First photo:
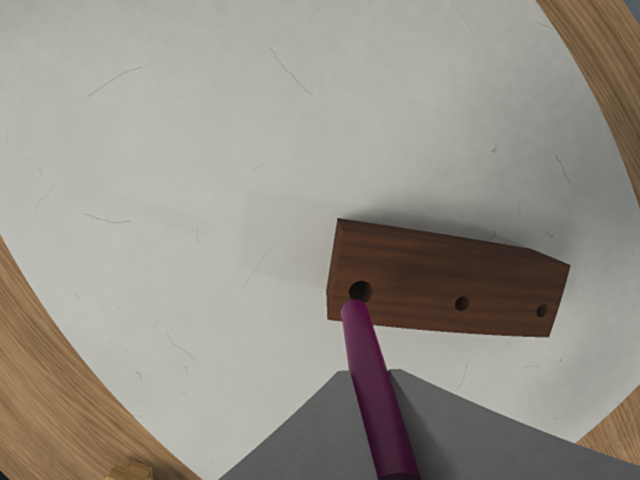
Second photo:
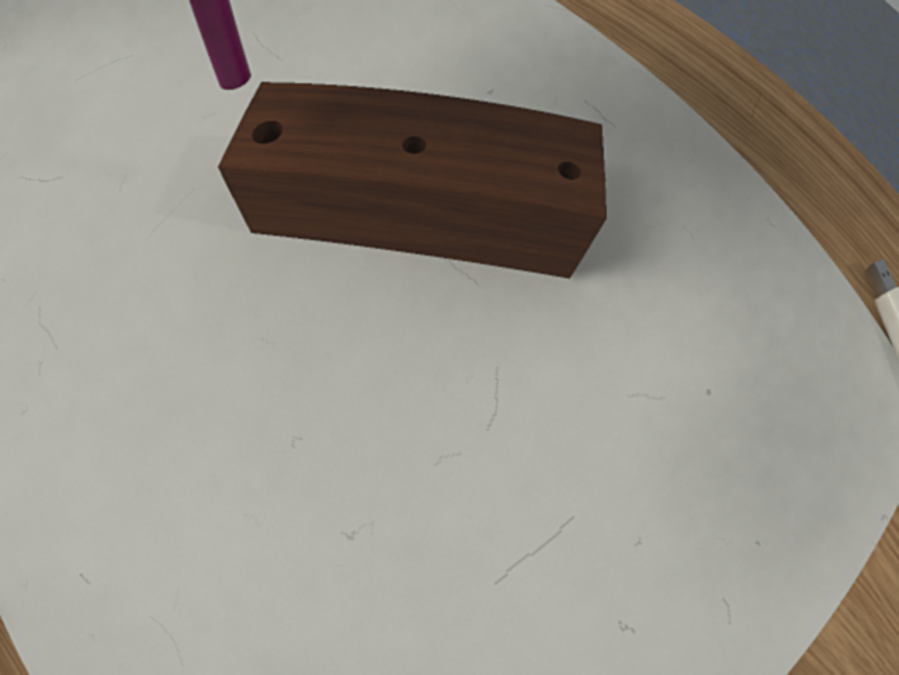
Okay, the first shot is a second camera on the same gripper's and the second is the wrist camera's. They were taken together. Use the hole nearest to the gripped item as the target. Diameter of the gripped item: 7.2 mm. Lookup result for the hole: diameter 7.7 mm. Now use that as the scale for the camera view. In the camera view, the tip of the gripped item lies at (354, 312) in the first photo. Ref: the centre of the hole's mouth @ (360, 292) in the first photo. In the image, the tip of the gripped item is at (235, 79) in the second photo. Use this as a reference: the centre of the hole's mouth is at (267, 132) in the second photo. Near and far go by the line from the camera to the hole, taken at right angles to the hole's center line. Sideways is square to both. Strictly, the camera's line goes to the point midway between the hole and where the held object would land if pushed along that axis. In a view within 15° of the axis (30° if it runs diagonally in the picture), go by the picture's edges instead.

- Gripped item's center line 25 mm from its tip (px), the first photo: (365, 359)
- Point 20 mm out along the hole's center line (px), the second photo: (246, 68)
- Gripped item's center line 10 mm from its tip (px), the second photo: (223, 43)
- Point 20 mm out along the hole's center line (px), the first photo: (369, 317)

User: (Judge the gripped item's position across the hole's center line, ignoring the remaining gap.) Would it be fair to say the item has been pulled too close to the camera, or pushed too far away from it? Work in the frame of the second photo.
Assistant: pushed

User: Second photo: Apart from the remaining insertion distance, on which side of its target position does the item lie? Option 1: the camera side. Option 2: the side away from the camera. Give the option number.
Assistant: 2
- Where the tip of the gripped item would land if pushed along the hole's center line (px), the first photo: (349, 291)
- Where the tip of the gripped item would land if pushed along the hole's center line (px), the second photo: (253, 132)
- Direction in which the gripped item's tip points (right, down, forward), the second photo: [-0.06, 0.35, 0.94]

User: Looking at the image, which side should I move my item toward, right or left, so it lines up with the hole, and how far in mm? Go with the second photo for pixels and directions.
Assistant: Right, 3.1 mm

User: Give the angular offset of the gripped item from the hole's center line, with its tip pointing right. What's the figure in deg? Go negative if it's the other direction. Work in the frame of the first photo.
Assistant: 0.1

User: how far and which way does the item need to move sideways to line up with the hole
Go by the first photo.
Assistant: 3.3 mm right
